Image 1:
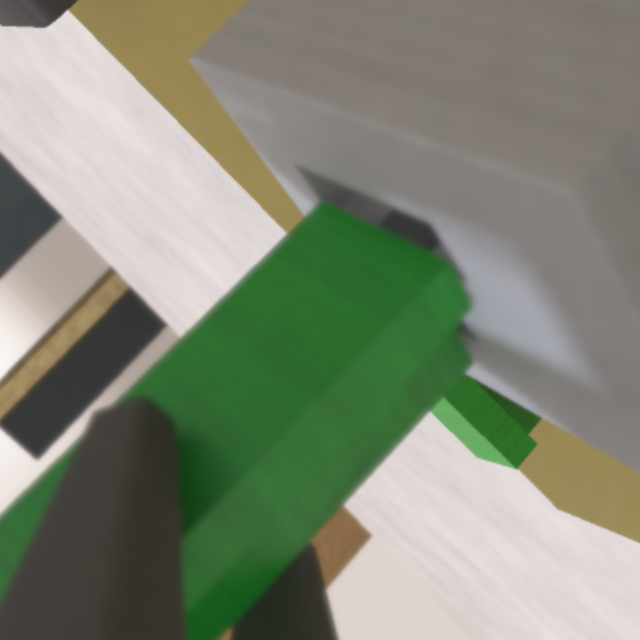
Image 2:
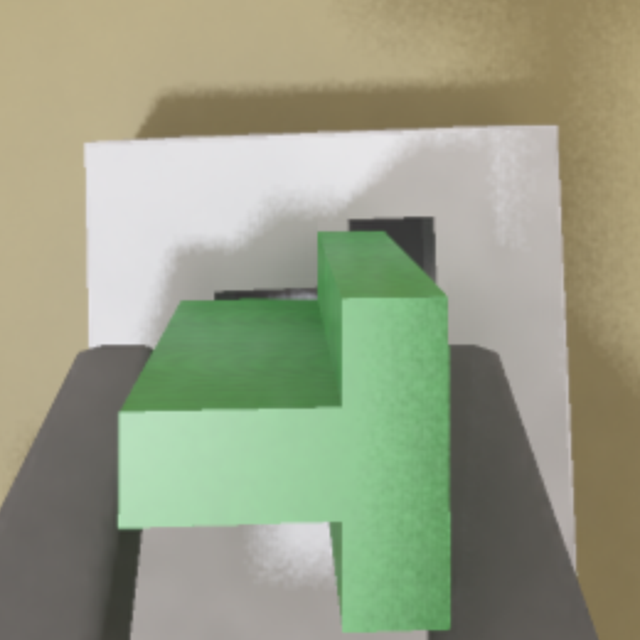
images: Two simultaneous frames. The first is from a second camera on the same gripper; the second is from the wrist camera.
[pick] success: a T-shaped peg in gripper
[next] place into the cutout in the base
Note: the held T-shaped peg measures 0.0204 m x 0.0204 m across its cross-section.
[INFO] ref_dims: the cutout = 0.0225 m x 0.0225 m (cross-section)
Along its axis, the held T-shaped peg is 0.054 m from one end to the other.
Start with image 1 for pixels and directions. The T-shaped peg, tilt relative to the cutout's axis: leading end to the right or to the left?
right

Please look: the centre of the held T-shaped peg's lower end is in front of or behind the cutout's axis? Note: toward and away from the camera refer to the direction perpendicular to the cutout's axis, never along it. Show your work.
Leading end at (419,292), cutout at (405,262)
Gap along the axis ≈ 0.6 mm
Pushed straight in, it lands at (423,288)
Its miss has a component of 7.7 px away from the viewer
Scale that way ≈ 2.45 px/mm
Offset = 7.7 / 2.45 = 3.1 mm
Answer: behind

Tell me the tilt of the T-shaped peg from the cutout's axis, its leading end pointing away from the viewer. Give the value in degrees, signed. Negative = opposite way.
+2

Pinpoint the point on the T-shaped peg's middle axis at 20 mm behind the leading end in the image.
(288,428)

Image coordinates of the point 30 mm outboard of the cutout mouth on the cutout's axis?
(207,480)

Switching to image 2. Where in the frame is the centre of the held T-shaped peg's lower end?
(282,334)

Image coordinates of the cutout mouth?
(327,332)

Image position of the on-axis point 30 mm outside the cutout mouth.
(322,388)

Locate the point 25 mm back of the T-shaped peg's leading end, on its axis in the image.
(283,379)

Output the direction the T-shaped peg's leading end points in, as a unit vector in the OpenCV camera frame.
[-0.08, 0.07, 0.99]

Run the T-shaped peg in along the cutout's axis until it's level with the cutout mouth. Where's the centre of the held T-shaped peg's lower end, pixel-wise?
(283,333)
